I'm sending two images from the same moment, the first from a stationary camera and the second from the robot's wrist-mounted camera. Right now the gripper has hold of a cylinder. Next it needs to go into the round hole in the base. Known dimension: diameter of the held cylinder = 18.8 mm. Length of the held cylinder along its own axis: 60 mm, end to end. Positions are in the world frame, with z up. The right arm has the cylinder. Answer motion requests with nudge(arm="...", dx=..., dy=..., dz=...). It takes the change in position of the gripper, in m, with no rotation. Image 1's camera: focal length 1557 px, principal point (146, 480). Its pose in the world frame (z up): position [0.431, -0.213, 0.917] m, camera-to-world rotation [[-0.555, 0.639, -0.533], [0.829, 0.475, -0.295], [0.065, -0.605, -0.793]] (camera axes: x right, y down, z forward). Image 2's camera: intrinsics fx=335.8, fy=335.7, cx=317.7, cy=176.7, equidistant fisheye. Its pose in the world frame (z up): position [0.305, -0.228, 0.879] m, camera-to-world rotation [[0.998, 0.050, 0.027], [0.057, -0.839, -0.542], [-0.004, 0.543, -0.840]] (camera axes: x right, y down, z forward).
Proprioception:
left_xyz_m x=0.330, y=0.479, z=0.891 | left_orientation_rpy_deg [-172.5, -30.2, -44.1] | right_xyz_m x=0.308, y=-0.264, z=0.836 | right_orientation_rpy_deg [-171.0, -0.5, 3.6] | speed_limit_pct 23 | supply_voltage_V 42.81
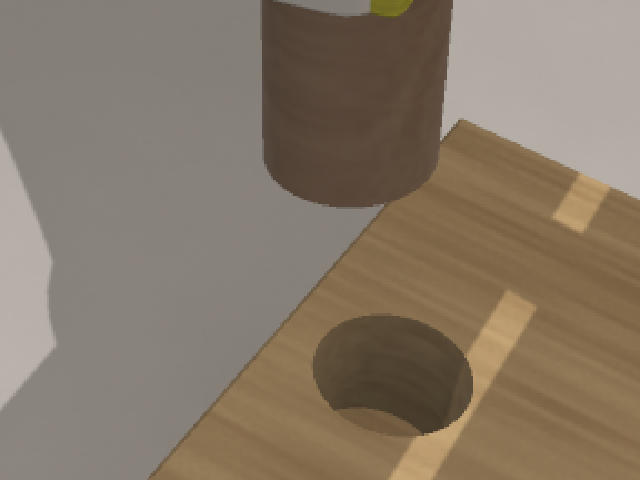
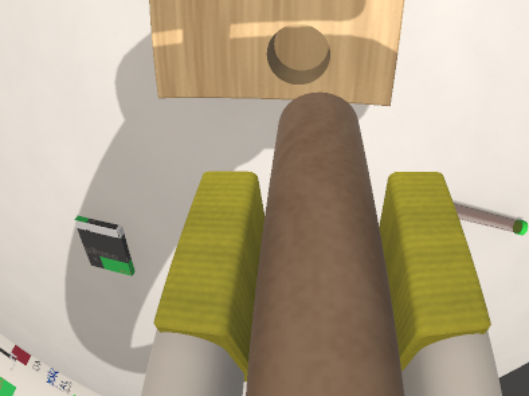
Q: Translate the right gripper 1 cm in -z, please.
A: nudge(arm="right", dx=0.000, dy=0.000, dz=-0.010)
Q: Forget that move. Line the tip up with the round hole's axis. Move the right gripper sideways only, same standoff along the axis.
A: nudge(arm="right", dx=-0.007, dy=0.009, dz=0.000)
